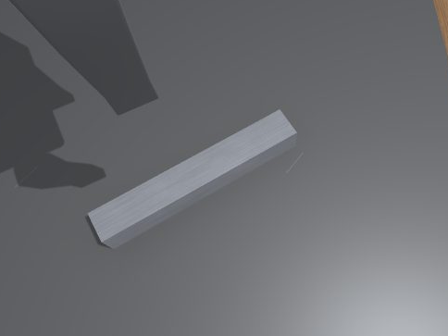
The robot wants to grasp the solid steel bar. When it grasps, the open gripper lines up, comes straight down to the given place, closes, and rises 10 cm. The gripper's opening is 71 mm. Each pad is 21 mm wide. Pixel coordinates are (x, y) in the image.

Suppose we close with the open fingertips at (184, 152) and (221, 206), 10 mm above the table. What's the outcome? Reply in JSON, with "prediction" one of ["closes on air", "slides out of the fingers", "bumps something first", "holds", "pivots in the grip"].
{"prediction": "holds"}
